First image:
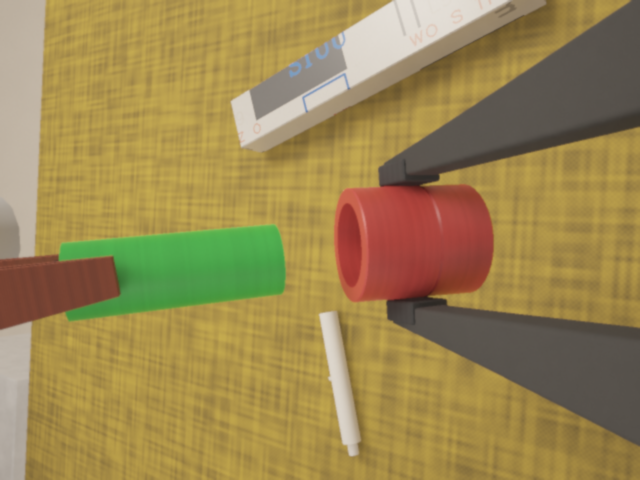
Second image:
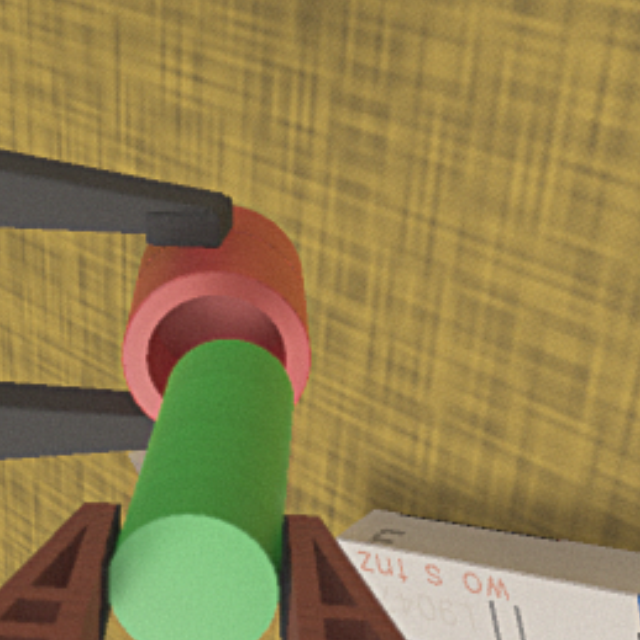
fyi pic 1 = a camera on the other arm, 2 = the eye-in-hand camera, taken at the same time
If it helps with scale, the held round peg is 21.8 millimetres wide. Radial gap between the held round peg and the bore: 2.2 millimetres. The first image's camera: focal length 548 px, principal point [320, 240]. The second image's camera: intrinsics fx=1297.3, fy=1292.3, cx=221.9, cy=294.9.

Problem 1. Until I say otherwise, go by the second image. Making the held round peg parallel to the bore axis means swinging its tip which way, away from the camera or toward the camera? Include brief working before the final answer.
Tip at [230, 398]
50 mm back along its center line: [199, 552]
If it were straight, that would be at [224, 566]
The difference has a component of 12.1 px toward the camera
At about 6.3 px/mm, that's 12.1 / 6.3 = 1.9 mm
Its rear end leans asin(1.9 / 50) = 2° that way, so its tip points away from the camera
=> Toward

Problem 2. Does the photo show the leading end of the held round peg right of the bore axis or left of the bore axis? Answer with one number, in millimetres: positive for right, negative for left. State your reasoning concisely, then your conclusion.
Tip at [230, 398], bore at [216, 359]
Gap along the axis ≈ 22.3 mm
Pushed straight in, it lands at [231, 344]
Its miss has a component of 14.9 px right
Scale that way ≈ 5.37 px/mm
Offset = 14.9 / 5.37 = 2.8 mm
=> 2.8

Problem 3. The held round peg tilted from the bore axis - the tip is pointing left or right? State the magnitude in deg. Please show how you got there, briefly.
Tip at [230, 398]
50 mm back along its center line: [199, 552]
If it were straight, that would be at [224, 566]
The difference has a component of 25.5 px left
At about 7.46 px/mm, that's 25.5 / 7.46 = 3.4 mm
Its rear end leans asin(3.4 / 50) = 4° that way, so its tip points right
=> Right, 4°

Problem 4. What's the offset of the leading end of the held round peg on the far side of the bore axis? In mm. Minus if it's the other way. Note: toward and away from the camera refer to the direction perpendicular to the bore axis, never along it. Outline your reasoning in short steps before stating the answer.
The second image: tip at [230, 398], bore at [216, 359]
The first image: tip at [276, 259], bore at [348, 245]
Let g be the gap along the axis, d the offset away from the second image's camera, and s the offset to the right in the second image
s ≈ 2.8 mm
In the second image it looks 6.5 mm out along the axis: 0.42 g + 0.91 d - 0.01 s = 6.5
In the first image it looks 22.2 mm out along the axis: 0.96 g - 0.02 d + 0.28 s = 22.2
Solving: g = 22.2 mm, d = -3.1 mm
=> -3.1

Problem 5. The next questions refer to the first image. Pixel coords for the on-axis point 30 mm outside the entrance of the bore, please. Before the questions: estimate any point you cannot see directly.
[252, 250]

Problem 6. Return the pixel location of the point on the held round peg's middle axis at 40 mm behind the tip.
[140, 274]

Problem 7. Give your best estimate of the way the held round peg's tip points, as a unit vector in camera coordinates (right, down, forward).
[0.95, -0.09, 0.30]

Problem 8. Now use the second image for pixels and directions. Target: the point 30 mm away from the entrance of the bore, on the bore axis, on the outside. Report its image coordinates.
[211, 436]

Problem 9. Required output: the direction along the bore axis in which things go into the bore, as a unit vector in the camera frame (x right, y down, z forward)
[0.02, -0.38, 0.93]

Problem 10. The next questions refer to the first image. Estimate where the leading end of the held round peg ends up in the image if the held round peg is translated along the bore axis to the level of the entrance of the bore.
[346, 255]
